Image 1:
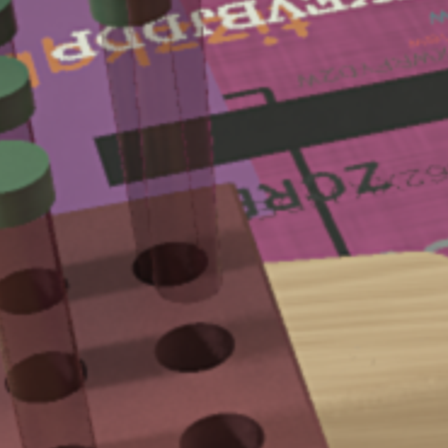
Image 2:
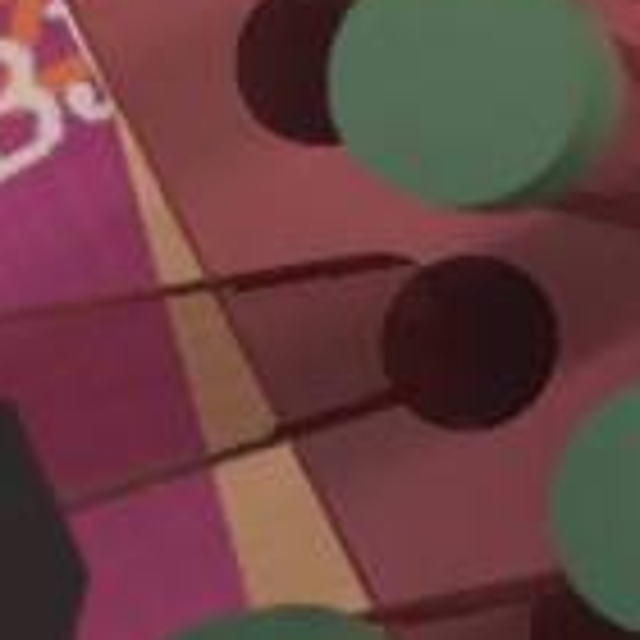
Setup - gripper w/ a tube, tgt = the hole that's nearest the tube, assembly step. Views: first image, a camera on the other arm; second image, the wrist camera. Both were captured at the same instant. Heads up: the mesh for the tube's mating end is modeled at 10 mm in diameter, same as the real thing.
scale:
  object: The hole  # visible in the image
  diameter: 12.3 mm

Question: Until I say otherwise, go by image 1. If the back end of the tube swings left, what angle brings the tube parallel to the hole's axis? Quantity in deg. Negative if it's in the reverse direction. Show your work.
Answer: Tip at (189, 288)
30 mm back along its center line: (172, 102)
If it were straight, that would be at (163, 116)
The difference has a component of 11.0 px right
At about 7.21 px/mm, that's 11.0 / 7.21 = 1.5 mm
Its back end leans asin(1.5 / 30) = 3° that way, so its tip points left
Answer: 3
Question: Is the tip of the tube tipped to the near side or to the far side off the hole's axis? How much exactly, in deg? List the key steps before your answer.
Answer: If it were straight, the tube would be seen about 54° from end-on
It's seen about 61° from end-on
Its back end leans 61 - 54 = 7° to the far side, so its tip points to the near side
Answer: 7° to the near side
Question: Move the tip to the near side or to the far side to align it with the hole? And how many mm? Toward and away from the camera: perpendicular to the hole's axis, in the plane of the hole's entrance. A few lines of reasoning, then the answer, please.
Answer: Image 1: tip at (189, 288), hole at (194, 347)
Image 2: tip at (385, 328), hole at (469, 343)
Let g be the gap along the axis, d the offset away from image 1's camera, and s the offset to the right in image 1
s ≈ 0.4 mm
In image 1 it looks 8.7 mm out along the axis: 0.79 g + 0.62 d = 8.7
In image 2 it looks -0.5 mm across the axis (down is positive): 0.88 d + 0.47 s = -0.5
Solving: g = 11.6 mm, d = -0.8 mm
Answer: 0.8 mm to the far side
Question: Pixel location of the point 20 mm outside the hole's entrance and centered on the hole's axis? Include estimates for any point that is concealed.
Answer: (179, 240)
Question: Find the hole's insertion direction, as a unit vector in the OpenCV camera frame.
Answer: [0.03, 0.79, 0.61]
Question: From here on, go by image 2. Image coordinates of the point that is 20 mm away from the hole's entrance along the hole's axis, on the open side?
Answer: (337, 333)
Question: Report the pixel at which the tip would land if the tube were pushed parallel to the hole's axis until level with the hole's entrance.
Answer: (459, 334)
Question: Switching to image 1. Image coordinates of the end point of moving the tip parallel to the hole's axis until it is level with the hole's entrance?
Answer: (198, 350)
